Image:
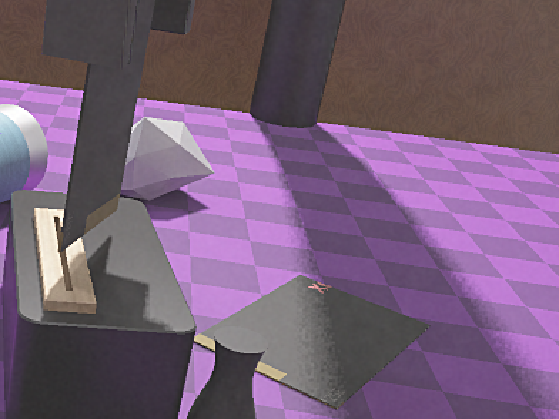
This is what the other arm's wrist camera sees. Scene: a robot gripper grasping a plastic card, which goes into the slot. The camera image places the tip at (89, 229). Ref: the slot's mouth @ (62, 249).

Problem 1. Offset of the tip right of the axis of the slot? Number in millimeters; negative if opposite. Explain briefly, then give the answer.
Tip at (89, 229), slot at (62, 249)
Gap along the axis ≈ 6.1 mm
Pushed straight in, it lands at (87, 247)
Its miss has a component of 24.7 px right
Scale that way ≈ 3.26 px/mm
Offset = 24.7 / 3.26 = 7.6 mm
So: 7.6
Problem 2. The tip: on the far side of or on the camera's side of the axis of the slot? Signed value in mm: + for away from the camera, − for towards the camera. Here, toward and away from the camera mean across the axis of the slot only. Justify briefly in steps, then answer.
Tip at (89, 229), slot at (62, 249)
Gap along the axis ≈ 6.1 mm
Pushed straight in, it lands at (87, 247)
Its miss has a component of 5.3 px away from the camera
Scale that way ≈ 1.3 px/mm
Offset = 5.3 / 1.3 = 4.1 mm
So: 4.1
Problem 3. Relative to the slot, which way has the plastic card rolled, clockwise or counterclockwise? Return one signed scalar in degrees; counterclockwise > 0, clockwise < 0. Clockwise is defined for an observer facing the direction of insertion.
-25
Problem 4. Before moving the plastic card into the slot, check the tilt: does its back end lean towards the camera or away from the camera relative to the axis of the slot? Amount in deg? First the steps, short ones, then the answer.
If it were straight, the plastic card would be seen about 68° from end-on
It's seen about 72° from end-on
Its back end leans 72 - 68 = 4° away from the camera, so its tip points towards the camera
So: away, 4°
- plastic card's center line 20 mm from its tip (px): (100, 166)
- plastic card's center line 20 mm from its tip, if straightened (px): (98, 168)
